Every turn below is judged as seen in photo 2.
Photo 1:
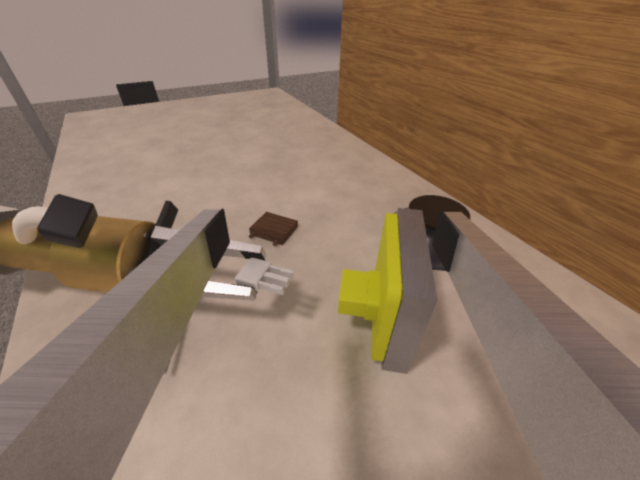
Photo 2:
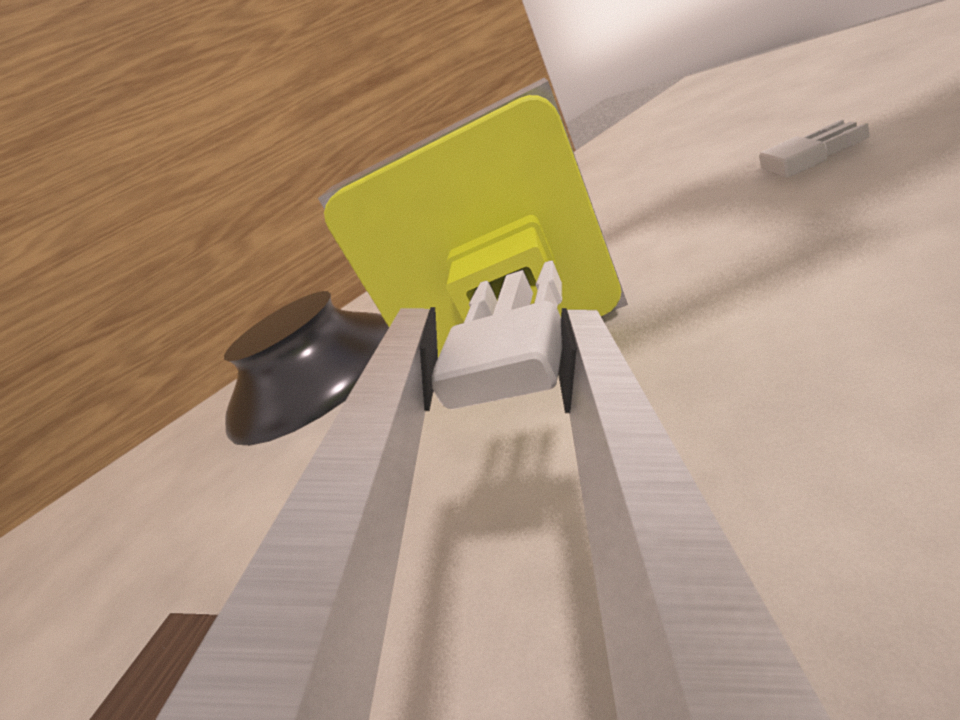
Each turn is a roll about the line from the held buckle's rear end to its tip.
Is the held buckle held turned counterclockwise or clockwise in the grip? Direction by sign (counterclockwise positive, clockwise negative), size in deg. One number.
25
